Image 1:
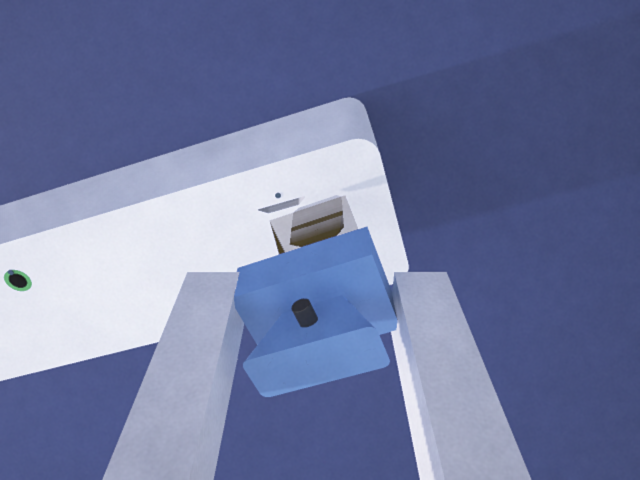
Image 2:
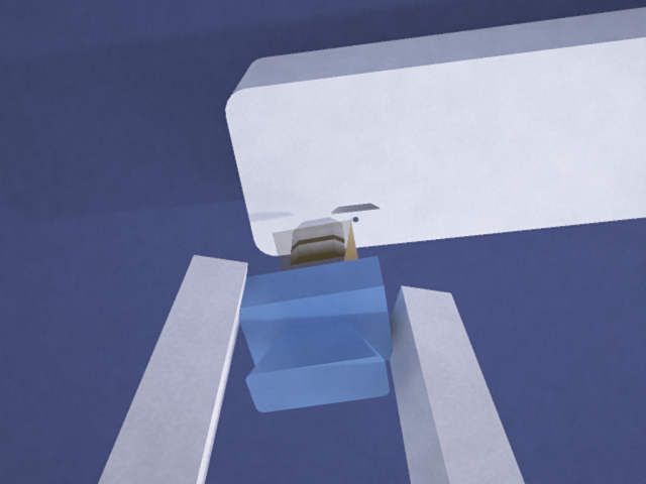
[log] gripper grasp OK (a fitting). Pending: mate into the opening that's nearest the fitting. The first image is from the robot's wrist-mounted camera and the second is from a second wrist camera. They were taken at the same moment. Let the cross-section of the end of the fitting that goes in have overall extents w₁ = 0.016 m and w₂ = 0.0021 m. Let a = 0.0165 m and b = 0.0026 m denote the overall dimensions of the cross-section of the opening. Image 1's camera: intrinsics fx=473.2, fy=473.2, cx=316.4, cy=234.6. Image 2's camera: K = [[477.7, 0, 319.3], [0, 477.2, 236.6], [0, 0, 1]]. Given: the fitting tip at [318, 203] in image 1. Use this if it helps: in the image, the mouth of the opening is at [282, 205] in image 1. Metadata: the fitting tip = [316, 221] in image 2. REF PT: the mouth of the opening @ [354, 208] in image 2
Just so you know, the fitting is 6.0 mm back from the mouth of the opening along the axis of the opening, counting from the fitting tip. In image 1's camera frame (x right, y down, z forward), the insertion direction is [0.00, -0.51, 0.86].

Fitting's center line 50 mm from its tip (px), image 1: [316, 306]
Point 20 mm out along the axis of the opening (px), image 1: [277, 237]
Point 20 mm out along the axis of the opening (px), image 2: [359, 239]
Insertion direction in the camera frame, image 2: [0.00, -0.51, 0.86]
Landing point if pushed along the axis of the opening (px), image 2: [316, 212]
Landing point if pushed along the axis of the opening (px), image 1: [318, 195]
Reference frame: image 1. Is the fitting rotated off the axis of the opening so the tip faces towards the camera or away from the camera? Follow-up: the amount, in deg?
0 deg
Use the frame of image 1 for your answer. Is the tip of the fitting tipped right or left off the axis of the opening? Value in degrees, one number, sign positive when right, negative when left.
+1
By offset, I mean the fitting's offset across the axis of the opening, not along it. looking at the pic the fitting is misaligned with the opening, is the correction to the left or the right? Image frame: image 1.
to the left
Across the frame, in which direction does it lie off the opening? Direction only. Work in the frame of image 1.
right
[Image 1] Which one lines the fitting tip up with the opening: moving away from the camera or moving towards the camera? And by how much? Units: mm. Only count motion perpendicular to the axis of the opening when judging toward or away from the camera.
Away, 4.8 mm
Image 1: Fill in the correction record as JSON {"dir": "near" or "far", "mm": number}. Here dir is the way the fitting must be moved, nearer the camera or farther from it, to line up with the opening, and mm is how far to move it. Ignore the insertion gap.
{"dir": "far", "mm": 4.8}
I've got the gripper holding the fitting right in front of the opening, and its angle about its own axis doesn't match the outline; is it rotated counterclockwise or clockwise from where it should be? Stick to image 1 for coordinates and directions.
It's rotated 4° counterclockwise from where it should be.
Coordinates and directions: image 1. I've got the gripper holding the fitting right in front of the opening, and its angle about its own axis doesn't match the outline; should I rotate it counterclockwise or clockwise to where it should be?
Rotate it 4° clockwise.
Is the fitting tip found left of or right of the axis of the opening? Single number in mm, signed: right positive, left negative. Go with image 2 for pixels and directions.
-12.4
